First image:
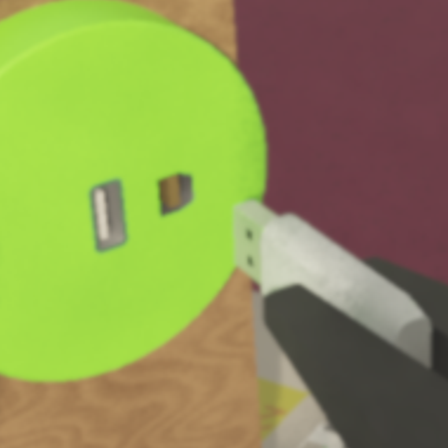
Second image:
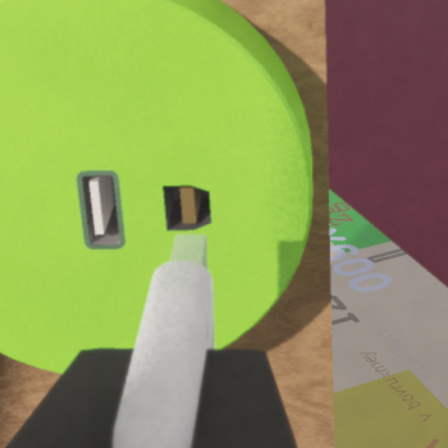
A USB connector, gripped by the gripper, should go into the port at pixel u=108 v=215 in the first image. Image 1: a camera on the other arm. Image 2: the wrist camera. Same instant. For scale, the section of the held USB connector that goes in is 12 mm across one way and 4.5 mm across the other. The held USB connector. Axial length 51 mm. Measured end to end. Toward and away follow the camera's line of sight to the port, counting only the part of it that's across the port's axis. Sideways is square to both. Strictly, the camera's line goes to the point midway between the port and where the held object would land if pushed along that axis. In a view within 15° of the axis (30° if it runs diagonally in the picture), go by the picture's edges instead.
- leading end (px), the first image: (243, 231)
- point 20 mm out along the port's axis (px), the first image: (160, 259)
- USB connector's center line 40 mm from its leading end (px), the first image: (373, 328)
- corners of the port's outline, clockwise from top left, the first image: (92, 189), (117, 181), (124, 241), (99, 249)
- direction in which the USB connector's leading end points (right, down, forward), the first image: [-0.60, -0.30, 0.74]
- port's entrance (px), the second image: (101, 210)
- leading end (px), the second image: (192, 270)
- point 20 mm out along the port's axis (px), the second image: (77, 270)
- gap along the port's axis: 20.2 mm
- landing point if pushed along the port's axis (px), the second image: (203, 209)
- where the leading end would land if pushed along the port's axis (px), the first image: (188, 190)
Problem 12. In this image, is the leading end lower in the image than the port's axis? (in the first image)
no
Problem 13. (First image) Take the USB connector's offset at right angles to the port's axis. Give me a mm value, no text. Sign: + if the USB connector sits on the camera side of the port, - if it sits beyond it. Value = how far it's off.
-10.8
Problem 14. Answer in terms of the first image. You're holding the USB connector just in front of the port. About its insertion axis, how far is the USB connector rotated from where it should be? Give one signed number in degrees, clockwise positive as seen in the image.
+2°
